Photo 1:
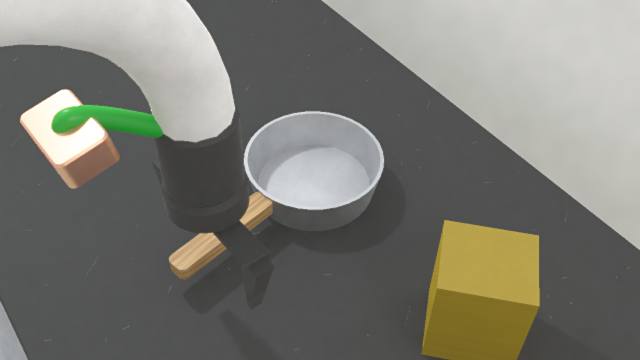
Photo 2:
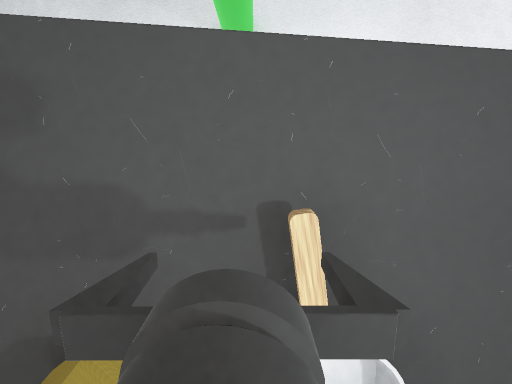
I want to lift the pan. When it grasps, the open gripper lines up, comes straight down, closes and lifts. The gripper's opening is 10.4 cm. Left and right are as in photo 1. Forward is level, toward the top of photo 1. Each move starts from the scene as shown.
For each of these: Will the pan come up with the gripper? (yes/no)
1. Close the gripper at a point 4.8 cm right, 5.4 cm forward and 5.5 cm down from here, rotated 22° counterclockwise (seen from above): no
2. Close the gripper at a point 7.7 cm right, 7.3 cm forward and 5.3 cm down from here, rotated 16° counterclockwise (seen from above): no
